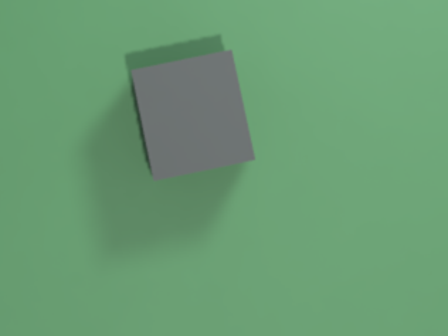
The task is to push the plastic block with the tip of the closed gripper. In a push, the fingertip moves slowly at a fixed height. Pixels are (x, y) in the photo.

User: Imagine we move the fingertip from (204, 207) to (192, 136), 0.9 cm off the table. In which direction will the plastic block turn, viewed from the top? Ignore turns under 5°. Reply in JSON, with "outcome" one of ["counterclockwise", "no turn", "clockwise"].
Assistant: {"outcome": "no turn"}

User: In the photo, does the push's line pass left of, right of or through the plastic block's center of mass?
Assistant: Through it

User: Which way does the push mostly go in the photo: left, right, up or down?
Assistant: up
